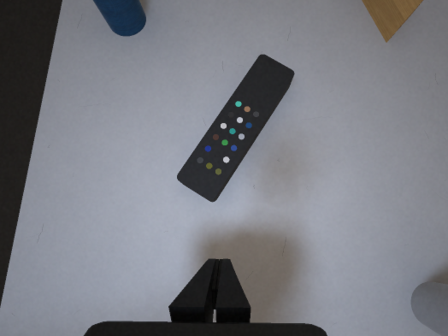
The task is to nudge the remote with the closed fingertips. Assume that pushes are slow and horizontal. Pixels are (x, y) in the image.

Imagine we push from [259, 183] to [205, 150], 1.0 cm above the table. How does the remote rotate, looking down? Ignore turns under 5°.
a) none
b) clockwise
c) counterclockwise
b
